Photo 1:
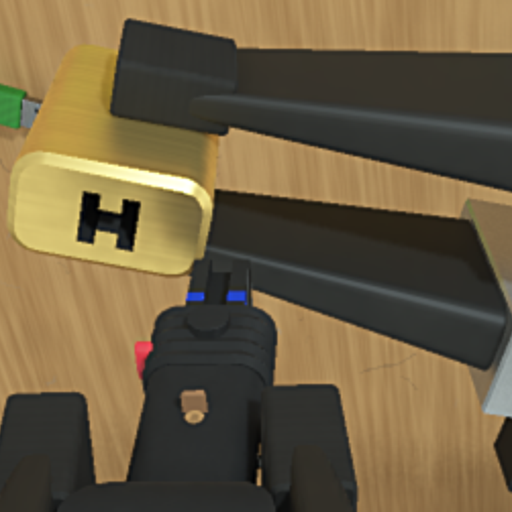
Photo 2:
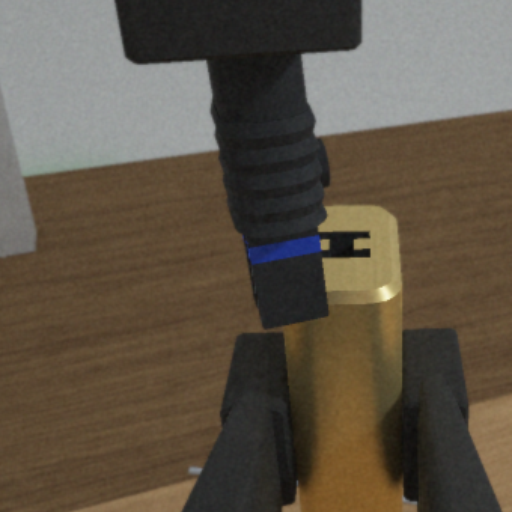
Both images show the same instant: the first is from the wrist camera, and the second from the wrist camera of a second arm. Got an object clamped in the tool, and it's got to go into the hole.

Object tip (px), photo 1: (224, 280)
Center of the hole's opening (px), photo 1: (108, 221)
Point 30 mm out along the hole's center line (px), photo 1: (73, 352)
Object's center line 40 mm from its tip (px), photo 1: (190, 491)
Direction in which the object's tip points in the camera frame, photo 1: [0.05, -0.61, 0.79]
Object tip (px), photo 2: (290, 308)
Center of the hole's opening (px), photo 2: (341, 244)
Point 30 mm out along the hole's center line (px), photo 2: (330, 5)
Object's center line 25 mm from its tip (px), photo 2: (257, 87)
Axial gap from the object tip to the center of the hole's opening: 1 mm
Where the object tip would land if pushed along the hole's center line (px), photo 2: (291, 312)
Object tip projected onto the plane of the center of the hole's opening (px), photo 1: (224, 278)
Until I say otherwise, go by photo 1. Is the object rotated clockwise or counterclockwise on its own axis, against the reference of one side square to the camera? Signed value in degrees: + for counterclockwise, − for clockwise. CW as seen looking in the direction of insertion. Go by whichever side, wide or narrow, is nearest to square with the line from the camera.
12
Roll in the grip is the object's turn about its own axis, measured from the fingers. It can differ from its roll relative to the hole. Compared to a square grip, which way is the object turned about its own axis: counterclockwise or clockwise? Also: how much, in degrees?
Counterclockwise, 3°
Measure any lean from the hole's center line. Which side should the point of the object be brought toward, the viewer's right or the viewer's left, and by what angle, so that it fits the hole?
The viewer's left, 2°
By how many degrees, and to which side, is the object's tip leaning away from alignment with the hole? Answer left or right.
2 degrees, right
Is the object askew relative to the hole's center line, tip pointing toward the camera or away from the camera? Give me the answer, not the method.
Toward
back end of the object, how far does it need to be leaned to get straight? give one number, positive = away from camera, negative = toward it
-3°
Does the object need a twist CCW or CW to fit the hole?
It needs a 15° twist CW.
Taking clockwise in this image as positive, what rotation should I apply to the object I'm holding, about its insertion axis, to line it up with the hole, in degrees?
+15°
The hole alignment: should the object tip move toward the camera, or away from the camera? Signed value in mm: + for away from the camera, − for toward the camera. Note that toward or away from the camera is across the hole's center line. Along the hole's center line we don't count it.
-6
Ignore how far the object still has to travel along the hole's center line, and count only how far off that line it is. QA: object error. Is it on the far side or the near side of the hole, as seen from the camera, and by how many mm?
Far side, 6 mm
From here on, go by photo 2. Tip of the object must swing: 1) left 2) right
1
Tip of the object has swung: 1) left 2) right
2
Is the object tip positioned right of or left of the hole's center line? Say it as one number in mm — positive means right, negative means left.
-7
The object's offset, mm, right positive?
-7 mm
